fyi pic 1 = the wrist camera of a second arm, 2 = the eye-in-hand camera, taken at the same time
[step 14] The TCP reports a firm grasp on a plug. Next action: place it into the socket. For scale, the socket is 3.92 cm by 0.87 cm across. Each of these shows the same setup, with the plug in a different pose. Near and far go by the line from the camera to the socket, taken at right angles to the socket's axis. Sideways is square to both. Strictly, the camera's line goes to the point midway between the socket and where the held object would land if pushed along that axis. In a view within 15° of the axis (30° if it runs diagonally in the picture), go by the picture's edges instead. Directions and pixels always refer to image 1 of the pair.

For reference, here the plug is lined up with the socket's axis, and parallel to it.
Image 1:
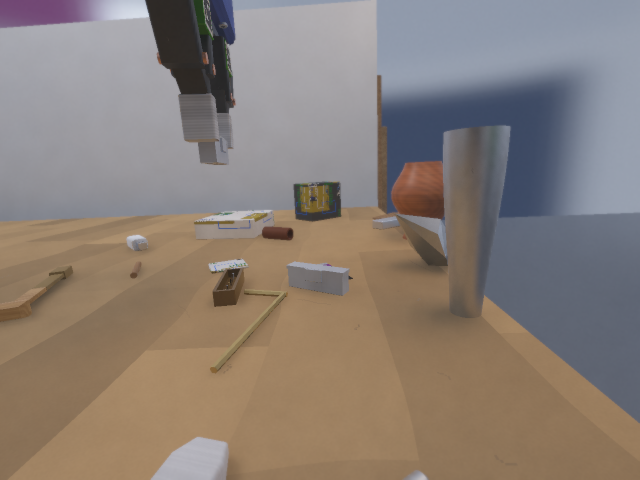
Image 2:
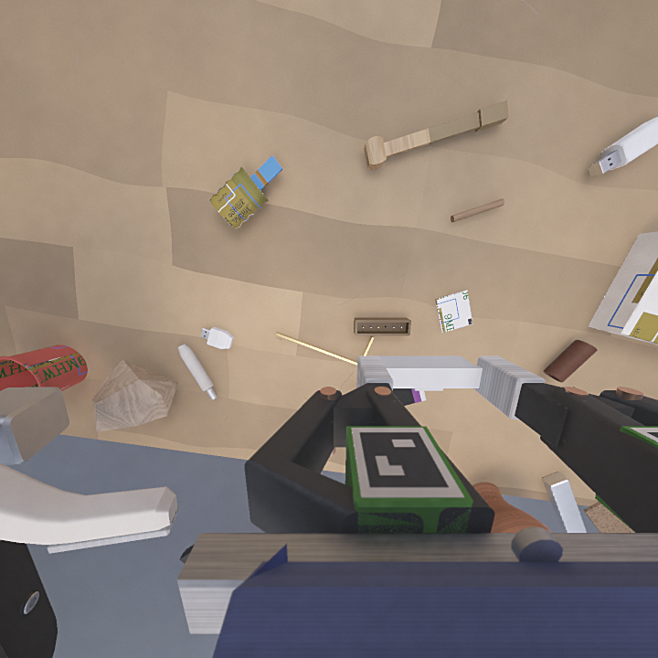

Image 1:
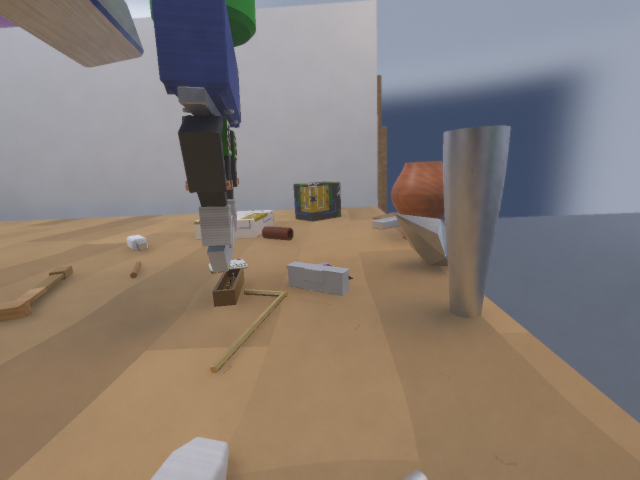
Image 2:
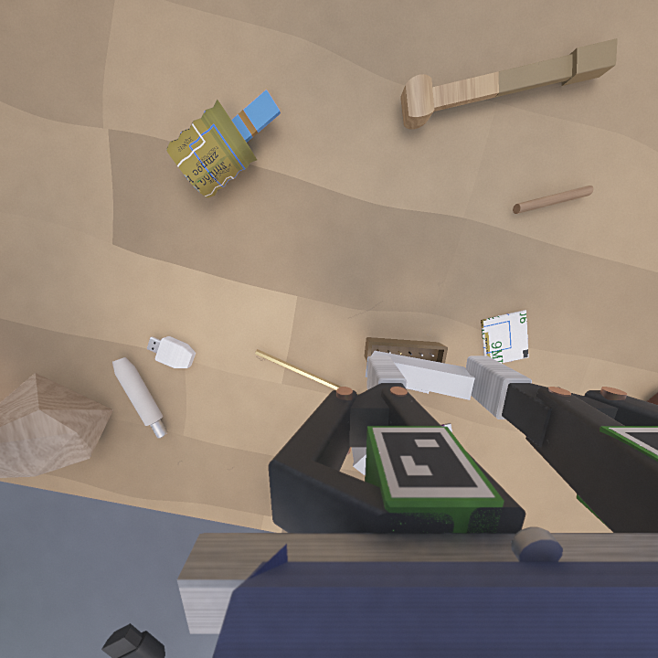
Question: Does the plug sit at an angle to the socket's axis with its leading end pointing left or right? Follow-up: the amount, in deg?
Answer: Right, 5°

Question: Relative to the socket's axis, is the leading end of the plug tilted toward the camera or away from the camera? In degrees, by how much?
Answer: Away, 20°

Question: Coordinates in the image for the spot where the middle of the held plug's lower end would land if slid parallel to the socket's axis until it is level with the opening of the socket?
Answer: (228, 279)

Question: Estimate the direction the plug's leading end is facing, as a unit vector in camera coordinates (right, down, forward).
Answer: [0.03, 0.84, 0.54]

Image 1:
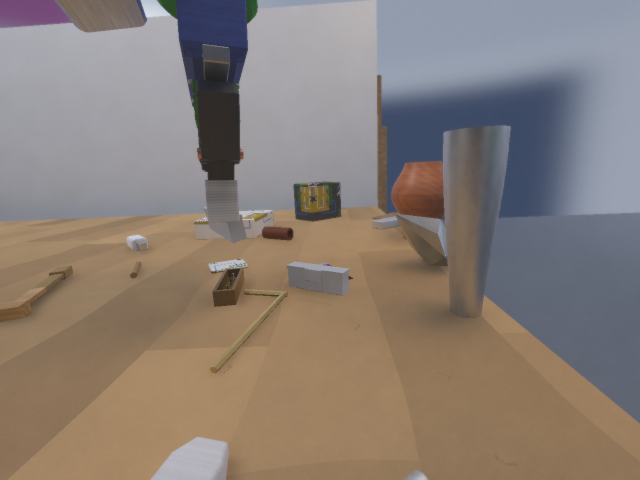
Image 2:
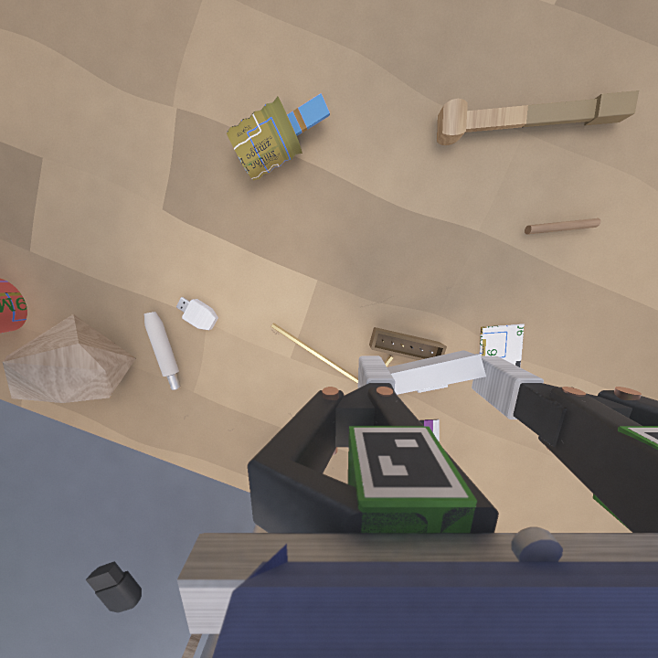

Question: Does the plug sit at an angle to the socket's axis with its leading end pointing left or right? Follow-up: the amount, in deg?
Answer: Right, 8°

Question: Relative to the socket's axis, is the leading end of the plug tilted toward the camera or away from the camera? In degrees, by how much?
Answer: Away, 8°

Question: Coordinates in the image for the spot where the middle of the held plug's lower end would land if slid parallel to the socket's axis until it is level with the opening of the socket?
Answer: (232, 279)

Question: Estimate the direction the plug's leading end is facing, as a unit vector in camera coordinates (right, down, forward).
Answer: [0.14, 0.91, 0.38]

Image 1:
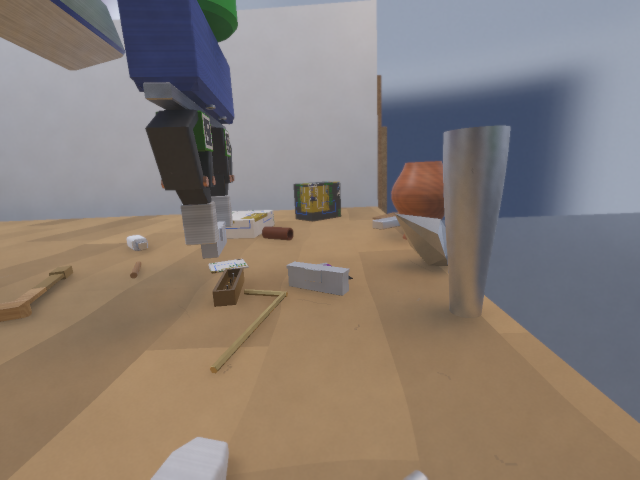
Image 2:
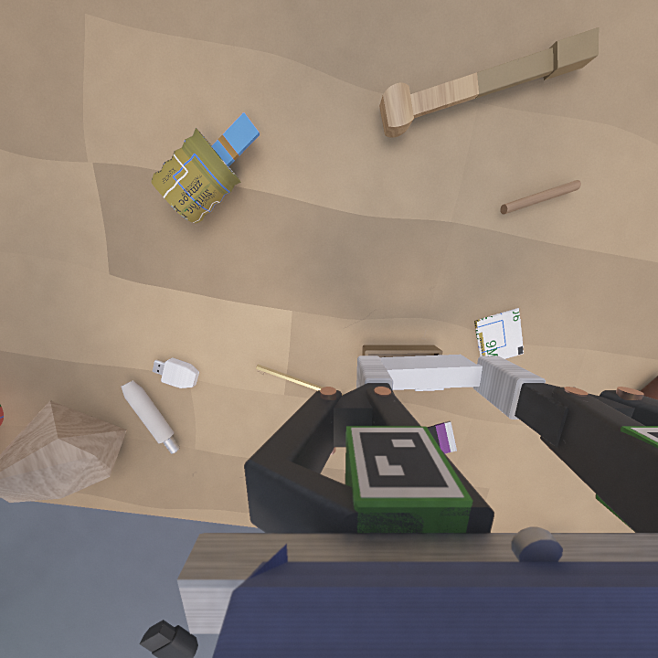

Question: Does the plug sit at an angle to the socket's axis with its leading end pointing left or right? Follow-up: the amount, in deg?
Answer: 0°

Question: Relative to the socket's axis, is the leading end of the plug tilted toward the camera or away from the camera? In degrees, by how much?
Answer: 0°

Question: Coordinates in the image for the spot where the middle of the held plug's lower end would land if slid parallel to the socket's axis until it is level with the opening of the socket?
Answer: (219, 279)

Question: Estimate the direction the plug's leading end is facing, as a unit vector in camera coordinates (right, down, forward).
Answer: [0.04, 0.97, 0.22]

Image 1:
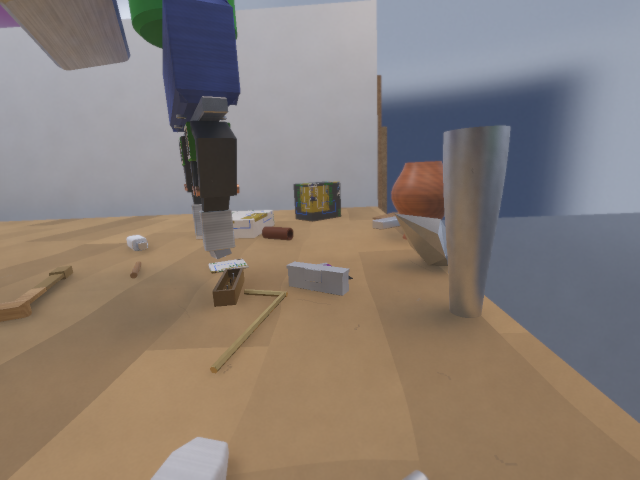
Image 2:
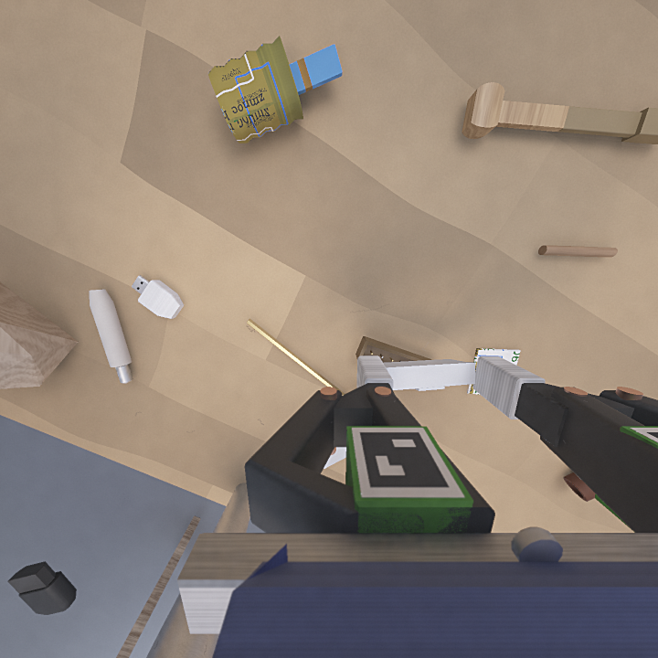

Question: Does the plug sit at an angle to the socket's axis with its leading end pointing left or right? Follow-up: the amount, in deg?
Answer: Right, 16°

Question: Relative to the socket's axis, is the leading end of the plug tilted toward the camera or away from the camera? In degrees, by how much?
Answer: Toward, 9°

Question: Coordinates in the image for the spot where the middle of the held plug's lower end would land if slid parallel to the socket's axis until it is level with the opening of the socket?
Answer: (223, 278)

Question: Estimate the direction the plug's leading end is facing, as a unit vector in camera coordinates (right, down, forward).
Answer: [0.35, 0.93, 0.15]

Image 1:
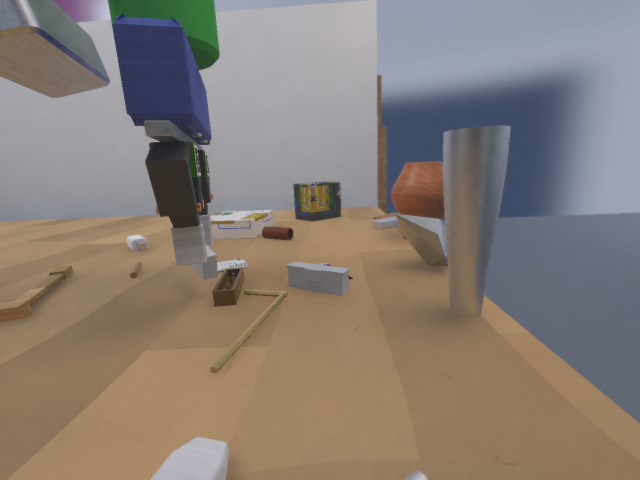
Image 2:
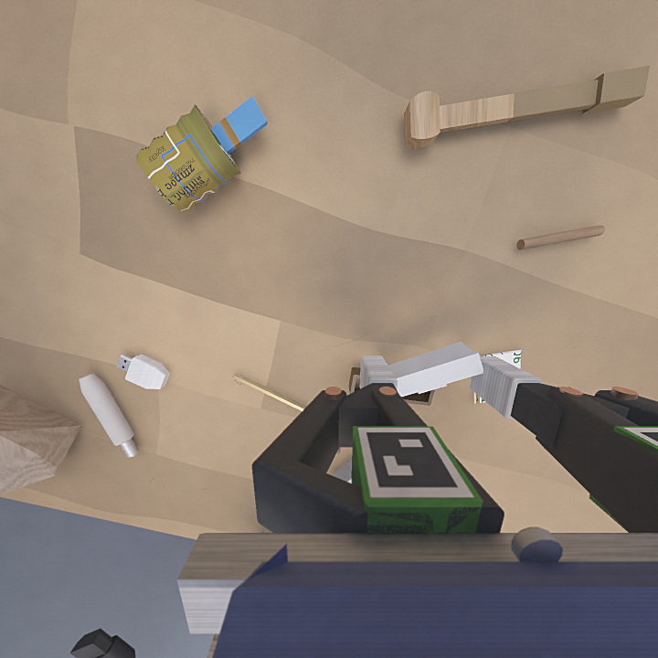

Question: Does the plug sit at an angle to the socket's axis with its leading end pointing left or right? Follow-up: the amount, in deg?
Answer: Left, 2°

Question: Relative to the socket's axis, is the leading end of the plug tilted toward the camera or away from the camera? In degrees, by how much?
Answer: Away, 7°

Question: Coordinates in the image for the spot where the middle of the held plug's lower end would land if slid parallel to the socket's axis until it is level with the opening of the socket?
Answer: (201, 277)

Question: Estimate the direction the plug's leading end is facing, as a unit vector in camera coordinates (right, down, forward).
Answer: [-0.03, 0.95, 0.32]
